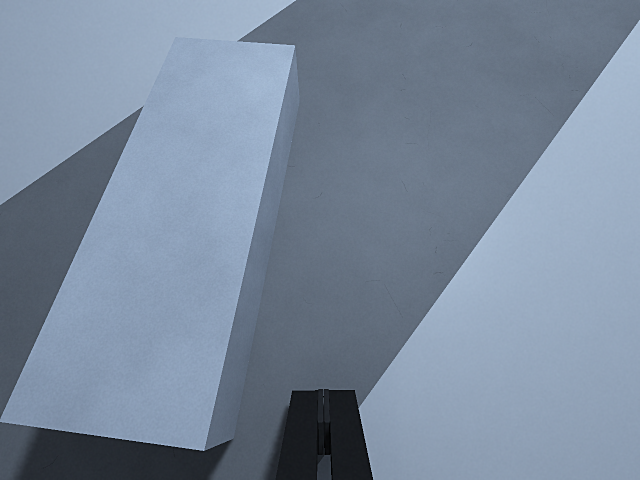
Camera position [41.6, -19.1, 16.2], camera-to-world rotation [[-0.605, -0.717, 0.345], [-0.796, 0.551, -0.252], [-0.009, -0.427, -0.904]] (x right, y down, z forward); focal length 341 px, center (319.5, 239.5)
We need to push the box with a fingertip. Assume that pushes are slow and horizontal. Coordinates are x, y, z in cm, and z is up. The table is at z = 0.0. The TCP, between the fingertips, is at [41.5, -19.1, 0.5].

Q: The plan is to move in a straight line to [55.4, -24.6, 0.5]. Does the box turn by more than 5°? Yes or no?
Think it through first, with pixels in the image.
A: The push goes from [323, 403] to [254, 135].
In the image, it goes mostly up.
The center of mass is at [200, 207]. Projected to the push's height, it's at [208, 220].
The push's line passes right of the center of mass.
Pushing up, right of the center of mass, turns it counterclockwise.
Answer: Yes
